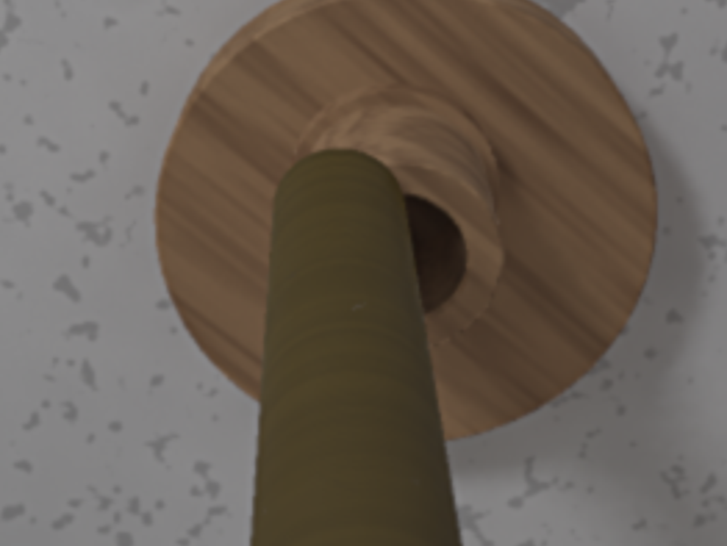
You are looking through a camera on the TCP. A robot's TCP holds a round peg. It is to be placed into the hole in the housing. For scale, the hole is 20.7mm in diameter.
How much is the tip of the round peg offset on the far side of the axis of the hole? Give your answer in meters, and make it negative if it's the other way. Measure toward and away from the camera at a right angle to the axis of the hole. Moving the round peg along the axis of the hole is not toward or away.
-0.009
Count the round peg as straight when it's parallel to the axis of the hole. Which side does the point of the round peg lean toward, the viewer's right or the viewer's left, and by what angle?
The viewer's left, 2°
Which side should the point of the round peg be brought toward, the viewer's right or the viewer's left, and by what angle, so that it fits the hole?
The viewer's right, 2°
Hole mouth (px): [397, 260]
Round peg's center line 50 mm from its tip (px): [348, 400]
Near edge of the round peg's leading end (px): [337, 147]
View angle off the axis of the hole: 26 degrees
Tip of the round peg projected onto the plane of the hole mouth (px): [338, 207]
